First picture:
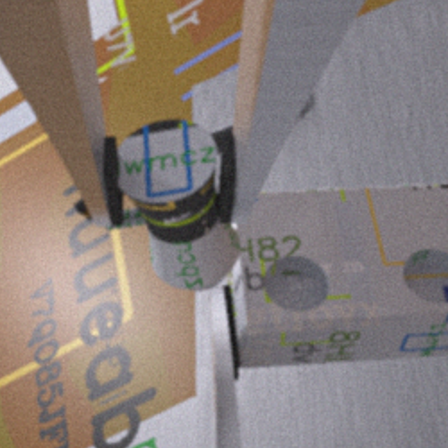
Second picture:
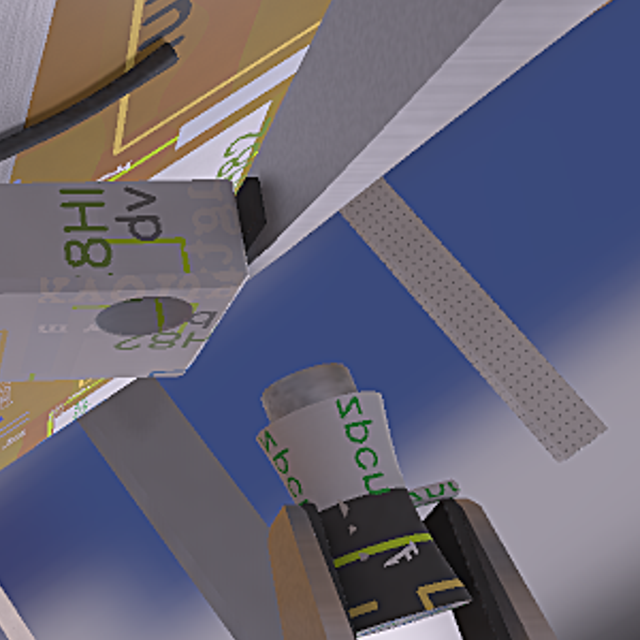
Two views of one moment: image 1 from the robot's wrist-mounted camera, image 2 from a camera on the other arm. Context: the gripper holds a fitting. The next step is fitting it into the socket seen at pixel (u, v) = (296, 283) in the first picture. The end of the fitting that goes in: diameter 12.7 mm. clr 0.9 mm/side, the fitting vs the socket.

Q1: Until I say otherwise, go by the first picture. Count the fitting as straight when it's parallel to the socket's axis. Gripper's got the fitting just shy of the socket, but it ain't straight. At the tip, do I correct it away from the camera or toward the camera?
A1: Toward
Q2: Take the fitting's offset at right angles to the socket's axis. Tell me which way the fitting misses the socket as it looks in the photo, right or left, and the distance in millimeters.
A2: Left, 20.4 millimeters
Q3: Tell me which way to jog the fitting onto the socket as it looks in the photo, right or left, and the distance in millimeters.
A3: Right, 20.4 millimeters
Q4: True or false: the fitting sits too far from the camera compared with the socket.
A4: False
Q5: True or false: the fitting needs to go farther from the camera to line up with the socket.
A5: True
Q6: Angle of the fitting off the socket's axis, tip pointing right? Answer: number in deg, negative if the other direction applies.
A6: 10.5
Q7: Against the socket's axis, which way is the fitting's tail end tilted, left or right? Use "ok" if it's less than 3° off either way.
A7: left
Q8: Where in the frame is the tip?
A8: [200, 265]
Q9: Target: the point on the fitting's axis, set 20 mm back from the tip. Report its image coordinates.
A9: [181, 208]
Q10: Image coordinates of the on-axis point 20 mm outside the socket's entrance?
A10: [306, 227]
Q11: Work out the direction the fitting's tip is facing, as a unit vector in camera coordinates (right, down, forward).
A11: [0.14, 0.55, 0.82]
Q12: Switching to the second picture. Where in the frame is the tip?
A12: [303, 381]
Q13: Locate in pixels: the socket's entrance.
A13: [143, 316]
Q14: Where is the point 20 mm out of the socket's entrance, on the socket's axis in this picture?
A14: [161, 447]
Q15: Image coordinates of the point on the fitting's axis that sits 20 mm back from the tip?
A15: [358, 515]
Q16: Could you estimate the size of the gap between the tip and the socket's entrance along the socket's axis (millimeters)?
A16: 11.8
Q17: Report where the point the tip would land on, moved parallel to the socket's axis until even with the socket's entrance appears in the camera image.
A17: [288, 307]
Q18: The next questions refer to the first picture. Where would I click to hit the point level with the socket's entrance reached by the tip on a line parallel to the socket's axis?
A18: [199, 296]
